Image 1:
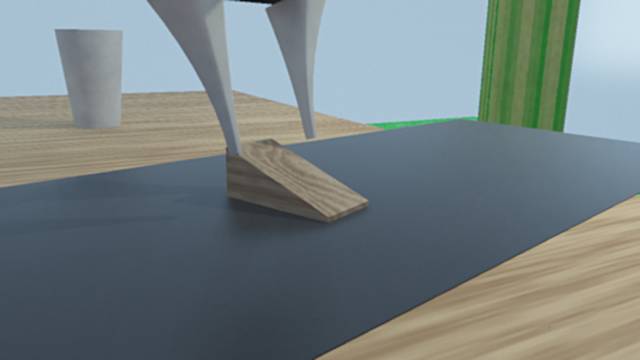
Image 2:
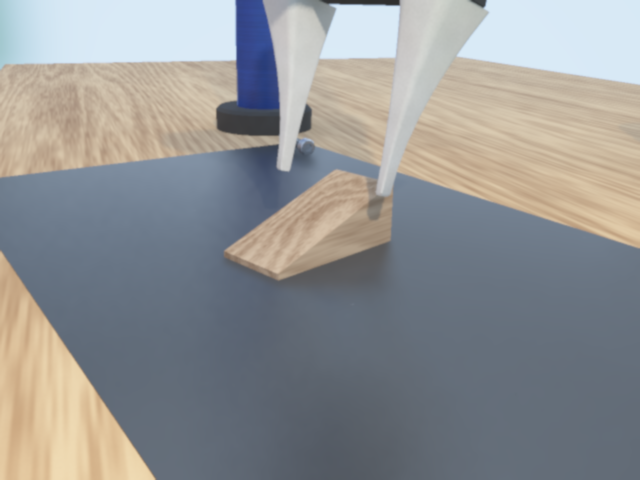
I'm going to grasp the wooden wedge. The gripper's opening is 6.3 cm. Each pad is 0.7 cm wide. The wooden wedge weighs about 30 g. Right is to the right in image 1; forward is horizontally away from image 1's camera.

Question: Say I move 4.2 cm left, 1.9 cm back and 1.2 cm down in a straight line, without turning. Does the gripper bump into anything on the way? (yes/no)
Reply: yes
